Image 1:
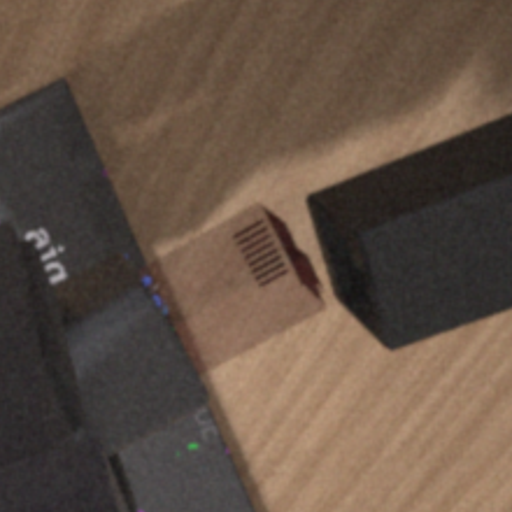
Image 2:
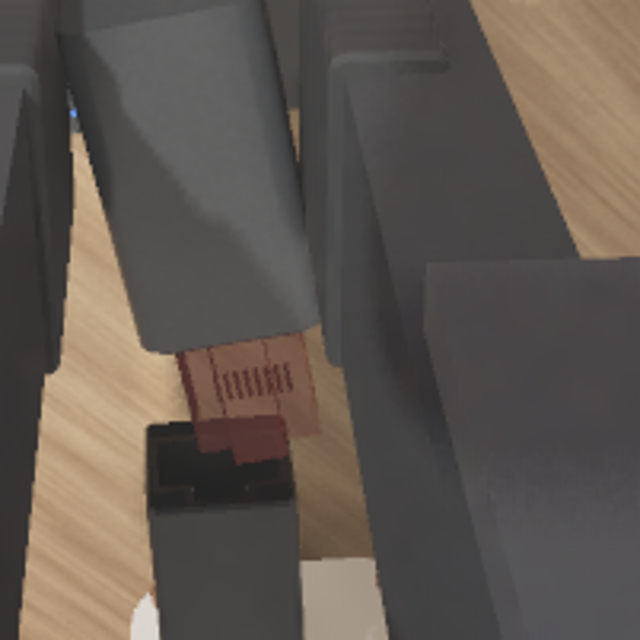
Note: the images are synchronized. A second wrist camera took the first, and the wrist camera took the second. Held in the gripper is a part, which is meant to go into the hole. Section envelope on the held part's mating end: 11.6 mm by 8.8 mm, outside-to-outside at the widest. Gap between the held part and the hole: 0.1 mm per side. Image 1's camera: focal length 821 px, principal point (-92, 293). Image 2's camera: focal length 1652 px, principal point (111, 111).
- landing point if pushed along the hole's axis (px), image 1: (335, 237)
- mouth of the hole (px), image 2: (218, 460)
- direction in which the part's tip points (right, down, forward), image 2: [0.22, 0.84, 0.50]
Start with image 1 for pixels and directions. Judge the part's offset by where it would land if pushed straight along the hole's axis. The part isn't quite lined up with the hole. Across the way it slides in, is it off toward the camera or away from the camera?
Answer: toward
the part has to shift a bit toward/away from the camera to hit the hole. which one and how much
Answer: away, 2.2 mm
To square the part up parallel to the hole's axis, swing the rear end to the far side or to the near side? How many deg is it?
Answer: 1 degree to the near side
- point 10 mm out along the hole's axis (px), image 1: (252, 305)
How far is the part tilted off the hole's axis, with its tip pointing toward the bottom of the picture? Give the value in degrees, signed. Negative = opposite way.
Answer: -8
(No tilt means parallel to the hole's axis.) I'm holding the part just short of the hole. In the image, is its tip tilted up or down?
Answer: Up
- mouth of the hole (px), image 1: (344, 271)
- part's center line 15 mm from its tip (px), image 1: (166, 323)
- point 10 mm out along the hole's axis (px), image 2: (211, 378)
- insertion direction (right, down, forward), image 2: [0.09, 0.88, 0.46]
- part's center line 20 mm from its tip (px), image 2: (220, 260)
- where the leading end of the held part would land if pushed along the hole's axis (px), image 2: (261, 458)
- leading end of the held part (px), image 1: (293, 254)
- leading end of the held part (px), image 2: (259, 422)
